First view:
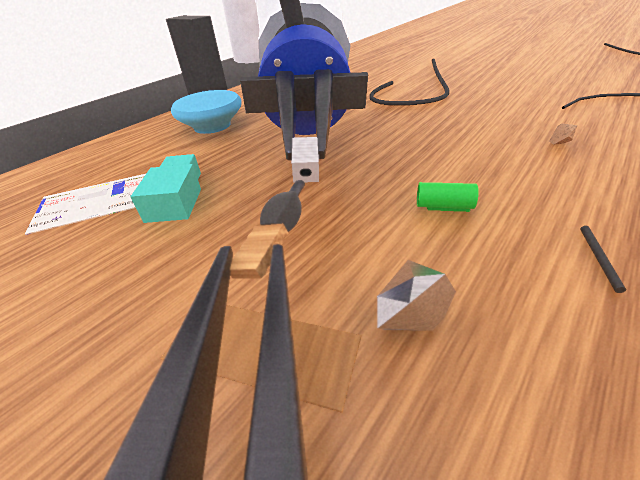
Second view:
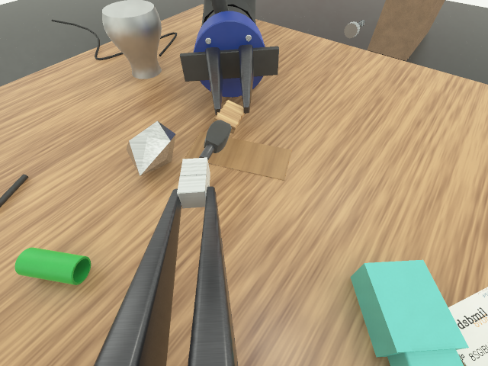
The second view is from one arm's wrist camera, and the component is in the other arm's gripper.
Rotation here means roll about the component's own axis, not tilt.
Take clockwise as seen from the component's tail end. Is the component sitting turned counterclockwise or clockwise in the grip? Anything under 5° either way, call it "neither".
counterclockwise

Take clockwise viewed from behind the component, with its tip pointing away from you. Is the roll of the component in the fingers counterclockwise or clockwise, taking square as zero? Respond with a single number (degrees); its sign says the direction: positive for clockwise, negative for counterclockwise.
-21

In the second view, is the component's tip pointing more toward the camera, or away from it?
toward
